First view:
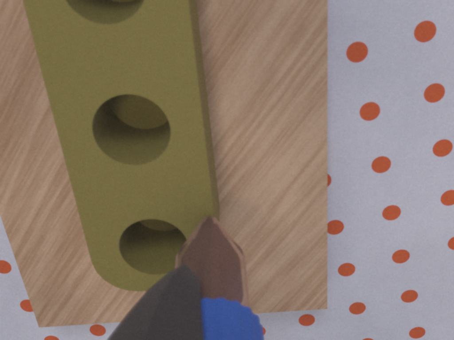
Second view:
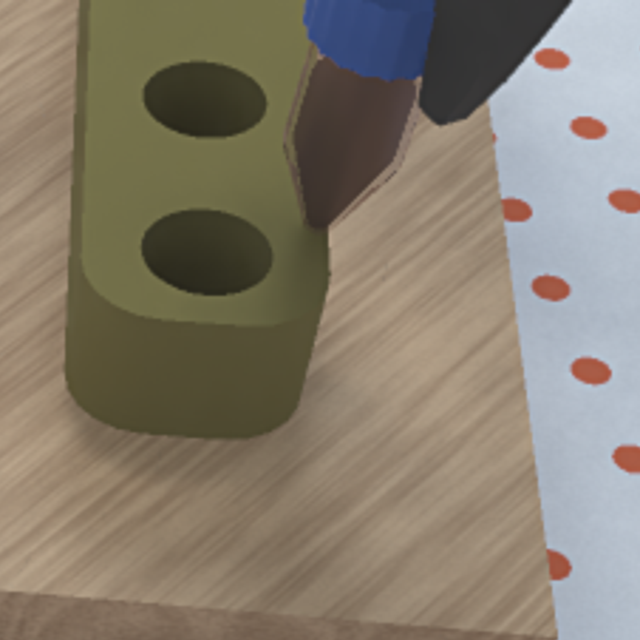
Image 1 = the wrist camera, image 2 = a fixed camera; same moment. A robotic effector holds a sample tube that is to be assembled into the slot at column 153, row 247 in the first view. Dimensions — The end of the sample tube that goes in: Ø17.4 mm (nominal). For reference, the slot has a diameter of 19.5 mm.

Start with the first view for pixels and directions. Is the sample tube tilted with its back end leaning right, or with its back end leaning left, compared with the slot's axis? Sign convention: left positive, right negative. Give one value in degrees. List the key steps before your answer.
Leading end at (209, 222)
30 mm back along its center line: (211, 305)
If it were straight, that would be at (205, 298)
The difference has a component of 7.5 px right
At about 4.41 px/mm, that's 7.5 / 4.41 = 1.7 mm
Its back end leans asin(1.7 / 30) = 3° that way, so its leading end points left
So: -3
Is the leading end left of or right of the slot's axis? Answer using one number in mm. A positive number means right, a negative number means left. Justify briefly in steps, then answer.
Leading end at (209, 222), slot at (153, 247)
Gap along the axis ≈ 0.3 mm
Pushed straight in, it lands at (209, 221)
Its miss has a component of 52.0 px right
Scale that way ≈ 3.63 px/mm
Offset = 52.0 / 3.63 = 14.3 mm
So: 14.3
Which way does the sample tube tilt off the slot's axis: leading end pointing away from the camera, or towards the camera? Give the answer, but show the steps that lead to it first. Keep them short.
If it were straight, the sample tube would be seen about 35° from end-on
It's seen about 39° from end-on
Its back end leans 39 - 35 = 4° away from the camera, so its leading end points towards the camera
So: Towards
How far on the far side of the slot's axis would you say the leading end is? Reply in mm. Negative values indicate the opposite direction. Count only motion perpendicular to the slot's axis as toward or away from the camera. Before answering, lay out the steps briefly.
The first view: leading end at (209, 222), slot at (153, 247)
The second view: leading end at (317, 224), slot at (206, 251)
Let g be the gap along the axis, d the offset away from the first view's camera, and s the offset to the right in the first view
s ≈ 14.3 mm
In the first view it looks -9.3 mm out along the axis: 0.62 g + 0.79 d - 0.06 s = -9.3
In the second view it looks 6.5 mm out along the axis: 0.77 g - 0.64 d - 0.06 s = 6.5
Solving: g = 0.4 mm, d = -11.0 mm
So: -11.0
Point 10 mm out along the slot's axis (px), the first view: (149, 270)
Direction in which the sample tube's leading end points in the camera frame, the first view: [-0.04, -0.56, 0.83]
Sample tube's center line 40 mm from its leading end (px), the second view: (386, 12)
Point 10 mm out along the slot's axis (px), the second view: (217, 198)
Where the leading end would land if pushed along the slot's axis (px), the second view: (317, 226)
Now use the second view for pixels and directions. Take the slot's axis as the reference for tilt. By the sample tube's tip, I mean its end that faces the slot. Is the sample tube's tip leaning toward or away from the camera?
It's leaning away from the camera.
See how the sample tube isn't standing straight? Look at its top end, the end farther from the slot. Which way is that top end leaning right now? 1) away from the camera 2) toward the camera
2
